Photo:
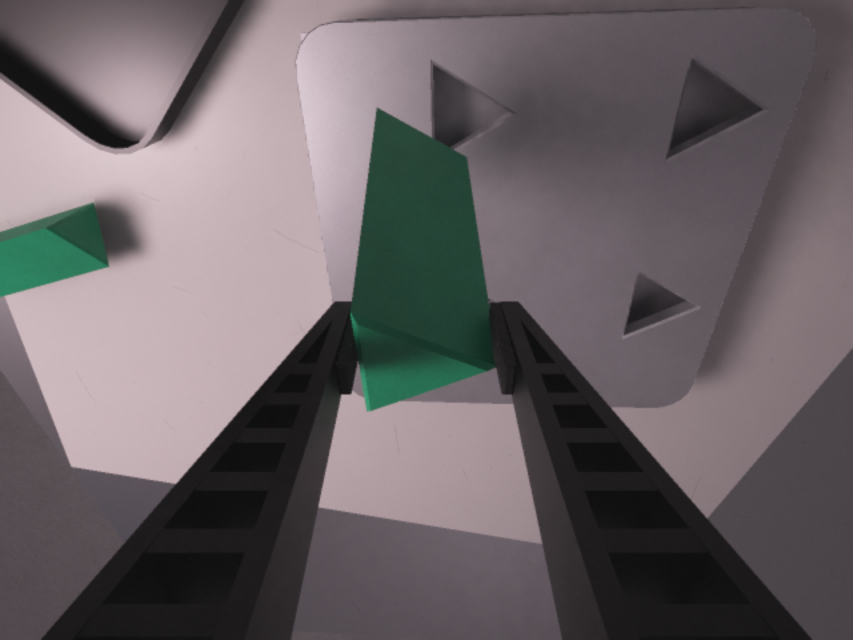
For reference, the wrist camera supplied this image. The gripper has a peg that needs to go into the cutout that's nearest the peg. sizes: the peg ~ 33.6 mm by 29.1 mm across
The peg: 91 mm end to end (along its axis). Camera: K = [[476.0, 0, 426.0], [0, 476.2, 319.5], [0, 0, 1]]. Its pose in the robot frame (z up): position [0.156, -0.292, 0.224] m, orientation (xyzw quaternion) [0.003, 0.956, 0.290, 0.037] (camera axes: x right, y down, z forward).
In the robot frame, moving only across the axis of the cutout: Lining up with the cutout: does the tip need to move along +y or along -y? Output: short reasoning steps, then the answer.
Move right ≈ 16.5 mm, along [-1.00, 0.03, 0.00]
Move toward the bottom of the picture ≈ -7.2 mm, along [0.03, 1.00, 0.00]
y: 16.5 × 0.03 + -7.2 × 1.0 = -6.7 mm
Answer: -y

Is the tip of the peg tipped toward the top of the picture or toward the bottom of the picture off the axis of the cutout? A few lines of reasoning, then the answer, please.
Tip at [409, 155]
50 mm back along its center line: [407, 248]
If it were straight, that would be at [389, 209]
The difference has a component of 41.2 px toward the bottom of the picture
At about 3.63 px/mm, that's 41.2 / 3.63 = 11.3 mm
Its rear end leans asin(11.3 / 50) = 13° that way, so its tip points toward the top of the picture
Answer: up

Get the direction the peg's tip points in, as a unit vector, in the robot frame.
[0.08, -0.23, -0.97]

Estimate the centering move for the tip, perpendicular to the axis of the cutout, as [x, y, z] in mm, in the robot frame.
[-16.7, -6.7, 0.0]

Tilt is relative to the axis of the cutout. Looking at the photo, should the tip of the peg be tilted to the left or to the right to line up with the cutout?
To the right.

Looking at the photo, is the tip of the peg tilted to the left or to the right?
To the left.

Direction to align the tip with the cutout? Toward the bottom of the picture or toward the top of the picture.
up

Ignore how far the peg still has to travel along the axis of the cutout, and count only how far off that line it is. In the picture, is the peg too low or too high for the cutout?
It's too low in the picture.
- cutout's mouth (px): [460, 115]
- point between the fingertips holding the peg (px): [426, 314]
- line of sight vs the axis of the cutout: 10°
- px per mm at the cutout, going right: 2.6
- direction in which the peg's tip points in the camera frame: [-0.02, -0.73, 0.68]
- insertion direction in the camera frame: [0.07, -0.55, 0.83]

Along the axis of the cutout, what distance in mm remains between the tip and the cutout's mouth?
Unclear from nearly end-on: roughly 17 to 38 mm. A look from the side would settle it.
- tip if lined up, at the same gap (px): [458, 134]
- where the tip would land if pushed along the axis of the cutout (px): [417, 134]
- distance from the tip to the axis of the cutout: 18.0 mm
